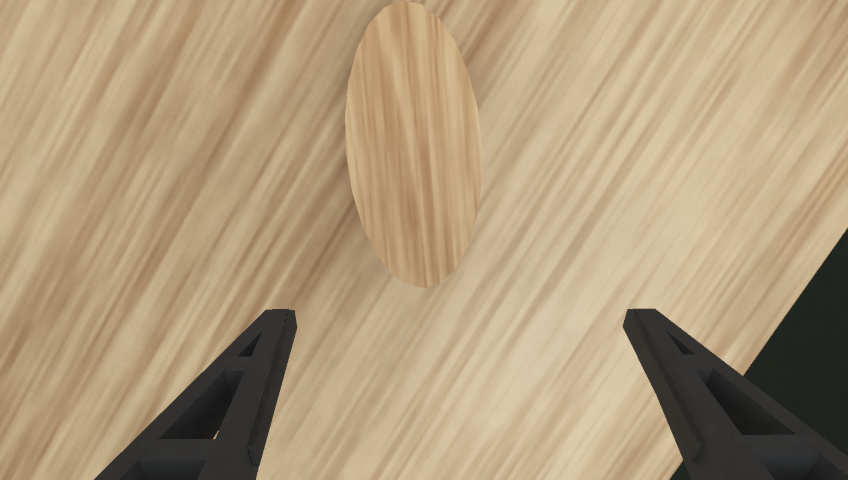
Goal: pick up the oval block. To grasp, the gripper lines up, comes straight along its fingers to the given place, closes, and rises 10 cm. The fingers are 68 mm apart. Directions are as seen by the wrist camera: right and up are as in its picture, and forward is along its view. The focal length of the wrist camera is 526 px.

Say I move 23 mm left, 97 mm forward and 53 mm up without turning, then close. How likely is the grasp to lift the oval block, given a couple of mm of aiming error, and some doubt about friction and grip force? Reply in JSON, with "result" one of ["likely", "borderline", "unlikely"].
{"result": "borderline"}

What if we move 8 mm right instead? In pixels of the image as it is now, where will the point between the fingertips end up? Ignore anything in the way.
[500, 317]

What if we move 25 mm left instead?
[341, 318]

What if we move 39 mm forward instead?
[450, 297]

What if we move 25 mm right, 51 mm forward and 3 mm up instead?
[533, 284]
